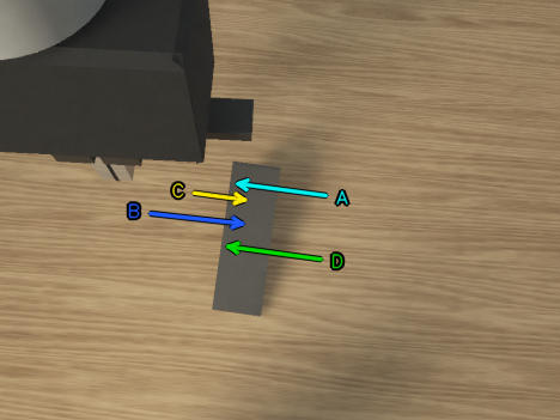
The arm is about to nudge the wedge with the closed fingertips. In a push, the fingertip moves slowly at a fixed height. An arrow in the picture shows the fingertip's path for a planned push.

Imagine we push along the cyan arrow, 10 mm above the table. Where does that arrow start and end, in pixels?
From (326, 195) to (237, 183)

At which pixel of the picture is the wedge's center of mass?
(249, 223)

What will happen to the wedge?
It slides, and turns counterclockwise by about 40° (seen from above).
